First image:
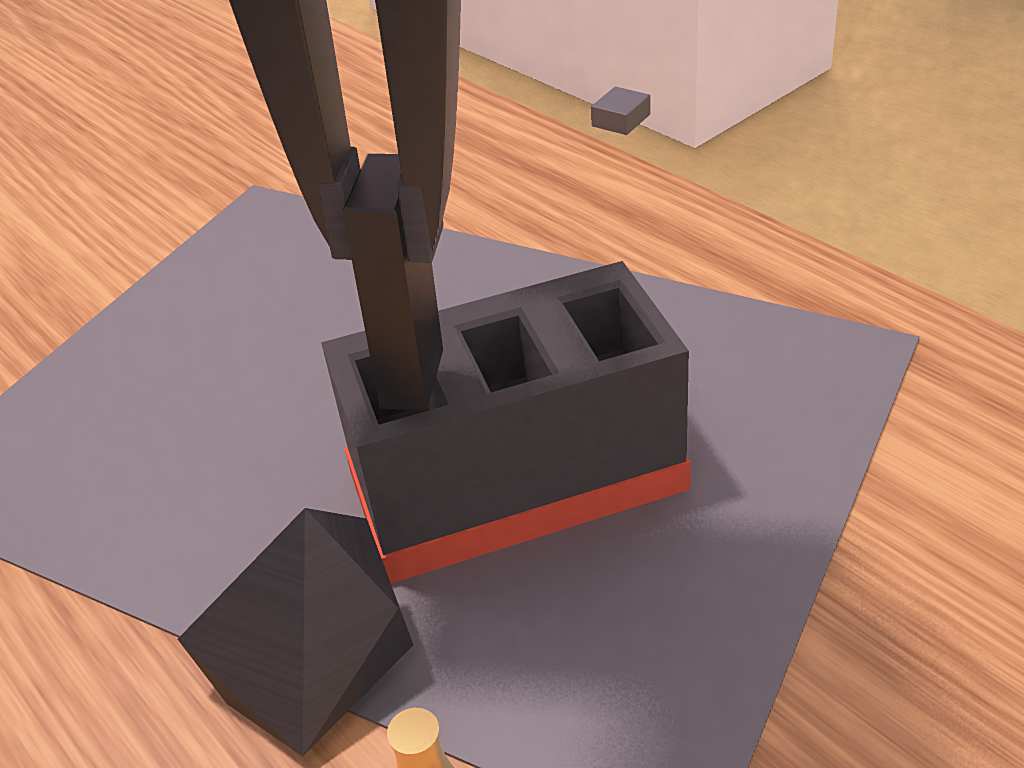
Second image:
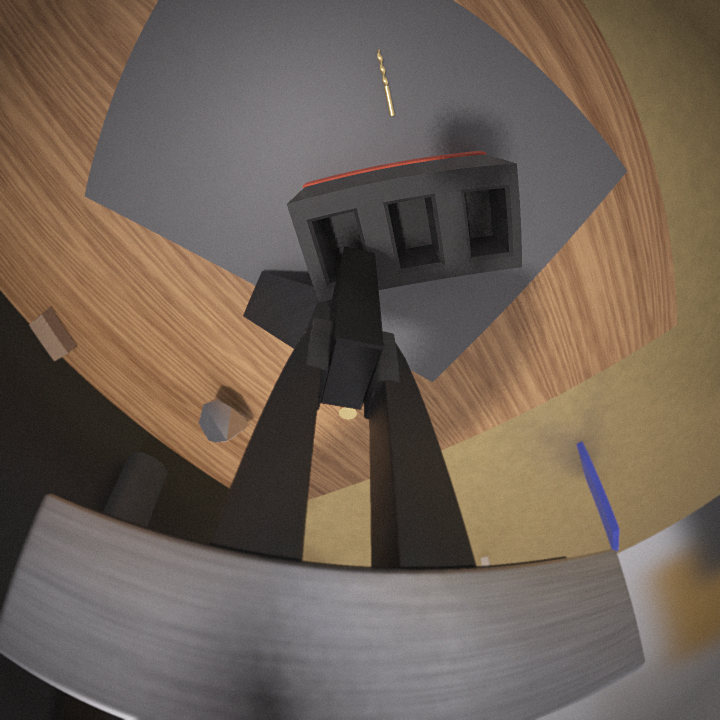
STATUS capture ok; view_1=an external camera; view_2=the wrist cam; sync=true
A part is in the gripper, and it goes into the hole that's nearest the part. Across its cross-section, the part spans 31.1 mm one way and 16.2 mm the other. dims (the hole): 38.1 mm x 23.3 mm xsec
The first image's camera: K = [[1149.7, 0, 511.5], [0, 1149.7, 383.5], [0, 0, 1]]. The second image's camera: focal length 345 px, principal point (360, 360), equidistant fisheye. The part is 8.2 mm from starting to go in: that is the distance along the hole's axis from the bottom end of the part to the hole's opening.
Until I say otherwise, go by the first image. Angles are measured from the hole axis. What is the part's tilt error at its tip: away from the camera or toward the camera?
The tip is off by 2° away from the camera.

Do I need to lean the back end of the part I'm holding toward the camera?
No.

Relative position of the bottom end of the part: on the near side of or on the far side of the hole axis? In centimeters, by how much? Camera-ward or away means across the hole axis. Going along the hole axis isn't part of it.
Near side, 1.22 cm

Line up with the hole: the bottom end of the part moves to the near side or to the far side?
Far side

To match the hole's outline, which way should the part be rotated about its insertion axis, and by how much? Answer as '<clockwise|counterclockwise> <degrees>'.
counterclockwise 27

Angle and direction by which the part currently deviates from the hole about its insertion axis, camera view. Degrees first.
27° clockwise

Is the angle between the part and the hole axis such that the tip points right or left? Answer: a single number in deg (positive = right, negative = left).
-1

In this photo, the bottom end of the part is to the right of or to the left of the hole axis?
Right

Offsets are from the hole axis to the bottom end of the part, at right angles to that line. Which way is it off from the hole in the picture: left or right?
Right
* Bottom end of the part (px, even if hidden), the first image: (412, 380)
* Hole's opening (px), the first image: (396, 378)
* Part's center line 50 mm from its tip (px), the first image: (394, 265)
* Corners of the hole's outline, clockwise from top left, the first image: (353, 356), (414, 339), (441, 402), (377, 421)
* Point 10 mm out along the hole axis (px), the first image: (392, 357)
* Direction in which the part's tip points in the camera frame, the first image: [0.06, 0.73, 0.68]
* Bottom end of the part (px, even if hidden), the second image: (352, 275)
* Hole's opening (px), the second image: (341, 249)
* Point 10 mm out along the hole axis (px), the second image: (339, 256)
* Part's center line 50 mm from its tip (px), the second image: (350, 326)
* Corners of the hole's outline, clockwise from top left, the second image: (311, 222), (353, 212), (369, 276), (329, 284)
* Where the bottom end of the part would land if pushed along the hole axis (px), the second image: (353, 269)
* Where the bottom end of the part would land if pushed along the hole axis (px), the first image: (415, 397)

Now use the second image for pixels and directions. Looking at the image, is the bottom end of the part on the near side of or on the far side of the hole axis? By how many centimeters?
Far side, 1.04 cm

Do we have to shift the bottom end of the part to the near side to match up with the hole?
Yes
